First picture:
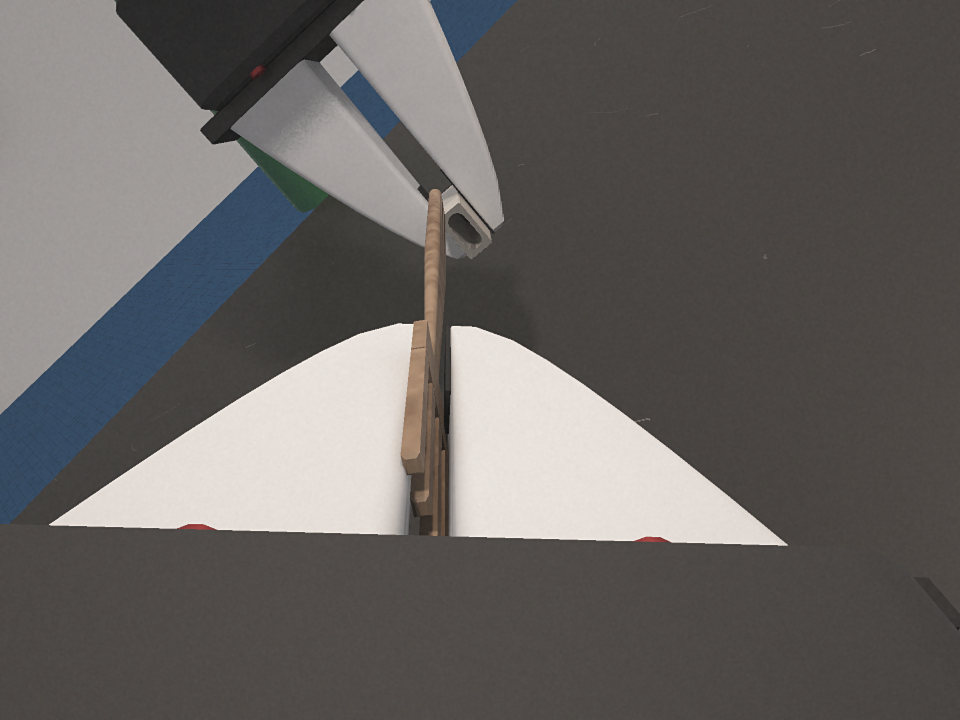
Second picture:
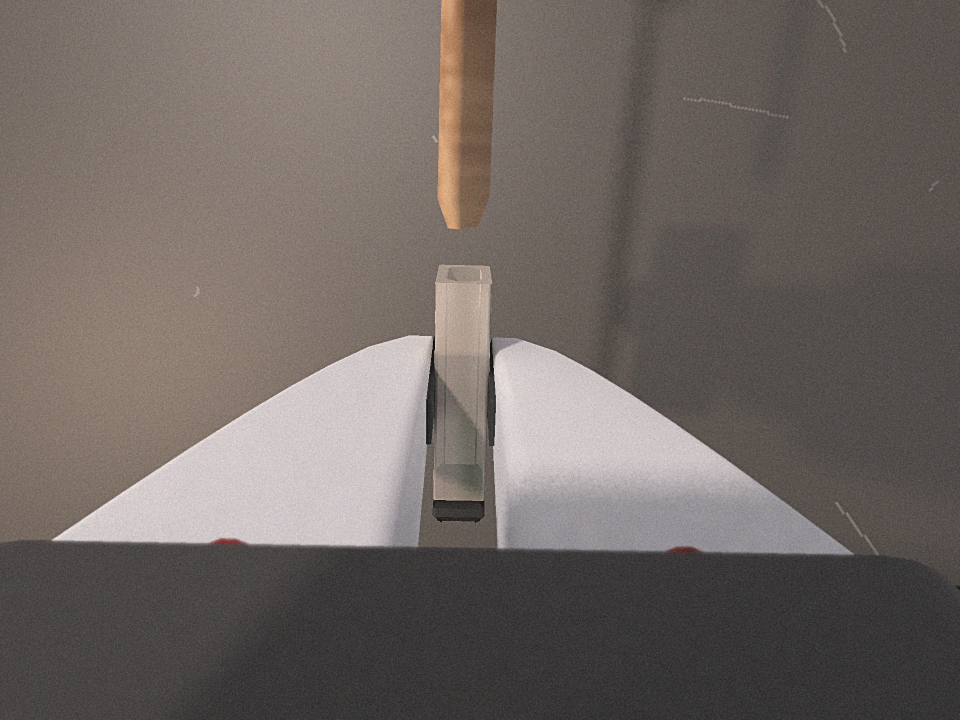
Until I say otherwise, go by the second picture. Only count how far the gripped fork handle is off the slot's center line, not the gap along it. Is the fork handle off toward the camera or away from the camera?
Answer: toward the camera
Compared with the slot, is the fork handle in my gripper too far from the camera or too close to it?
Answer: It's too close to the camera.
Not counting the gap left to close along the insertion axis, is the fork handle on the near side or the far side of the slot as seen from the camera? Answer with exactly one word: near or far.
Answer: near
